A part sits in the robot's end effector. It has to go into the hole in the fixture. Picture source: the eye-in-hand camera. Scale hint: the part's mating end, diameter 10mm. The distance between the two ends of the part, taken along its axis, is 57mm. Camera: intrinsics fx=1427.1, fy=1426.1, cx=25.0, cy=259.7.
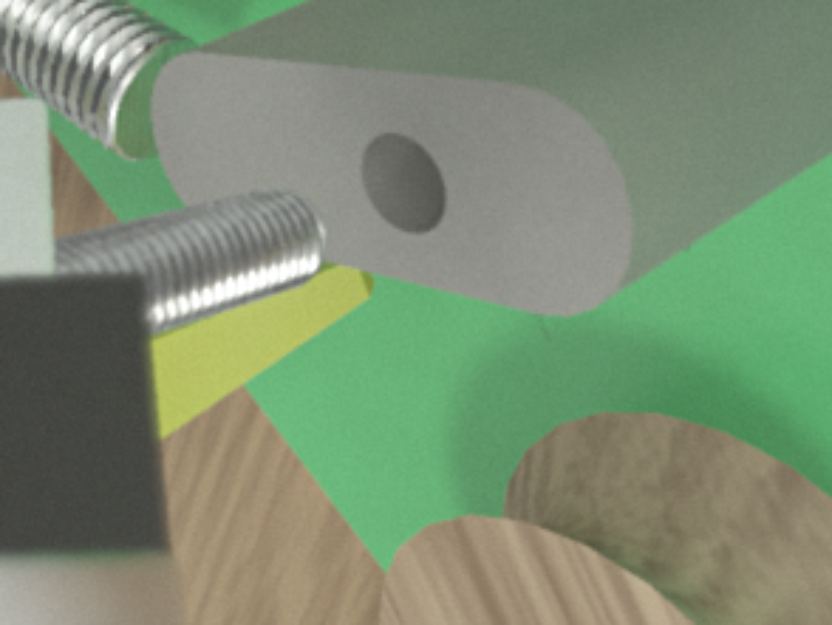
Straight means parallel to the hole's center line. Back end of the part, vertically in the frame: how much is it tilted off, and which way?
7°, up
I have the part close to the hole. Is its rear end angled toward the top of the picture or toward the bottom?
Top
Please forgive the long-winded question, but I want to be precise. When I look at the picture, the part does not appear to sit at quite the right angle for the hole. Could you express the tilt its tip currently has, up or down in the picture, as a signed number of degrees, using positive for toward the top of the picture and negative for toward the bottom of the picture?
-7°
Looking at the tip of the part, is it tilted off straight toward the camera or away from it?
Away
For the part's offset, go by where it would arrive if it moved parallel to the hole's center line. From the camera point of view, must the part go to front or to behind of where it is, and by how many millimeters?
To behind, 1.4 mm
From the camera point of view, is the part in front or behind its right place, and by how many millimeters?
In front, 1.4 mm
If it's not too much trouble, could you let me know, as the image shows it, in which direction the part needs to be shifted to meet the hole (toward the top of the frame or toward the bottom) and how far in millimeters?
Toward the bottom of the frame, 0.8 mm
